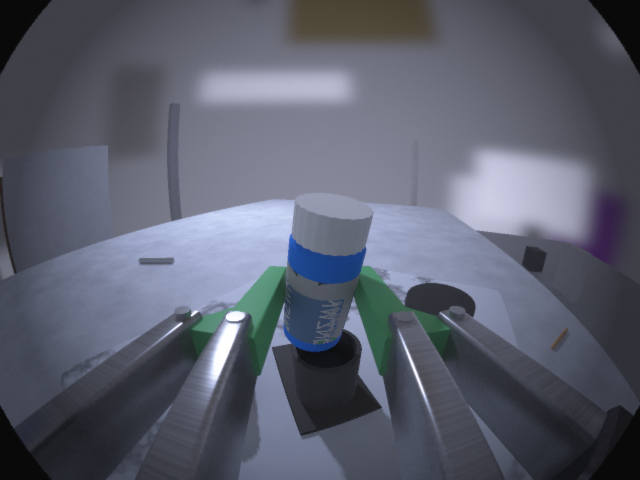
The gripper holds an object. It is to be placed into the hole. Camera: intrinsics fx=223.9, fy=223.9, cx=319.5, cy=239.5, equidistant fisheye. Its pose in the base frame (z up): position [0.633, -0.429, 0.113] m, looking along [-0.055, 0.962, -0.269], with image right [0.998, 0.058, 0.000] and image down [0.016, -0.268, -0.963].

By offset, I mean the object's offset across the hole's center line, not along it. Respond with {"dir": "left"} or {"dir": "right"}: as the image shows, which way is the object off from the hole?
{"dir": "left"}

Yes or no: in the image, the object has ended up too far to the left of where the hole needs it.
Yes

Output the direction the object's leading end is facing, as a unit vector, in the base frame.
[-0.15, 0.18, -0.97]

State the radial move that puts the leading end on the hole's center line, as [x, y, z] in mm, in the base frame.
[7.1, -2.6, 0.0]

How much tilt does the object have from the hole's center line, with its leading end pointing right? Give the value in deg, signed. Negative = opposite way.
-8

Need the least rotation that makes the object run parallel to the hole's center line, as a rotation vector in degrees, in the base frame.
[-11, -9, 0]

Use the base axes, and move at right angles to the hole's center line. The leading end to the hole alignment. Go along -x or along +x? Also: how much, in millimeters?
+x, 7.1 mm

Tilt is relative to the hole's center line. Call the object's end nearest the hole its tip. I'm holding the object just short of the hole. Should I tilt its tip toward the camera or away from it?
Toward the camera.

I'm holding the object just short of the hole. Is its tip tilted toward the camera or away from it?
Away from the camera.
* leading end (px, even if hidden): (312, 330)
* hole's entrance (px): (326, 346)
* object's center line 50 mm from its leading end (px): (329, 237)
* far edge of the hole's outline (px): (325, 328)
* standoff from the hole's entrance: 7.7 mm
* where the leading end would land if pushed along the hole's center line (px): (312, 342)
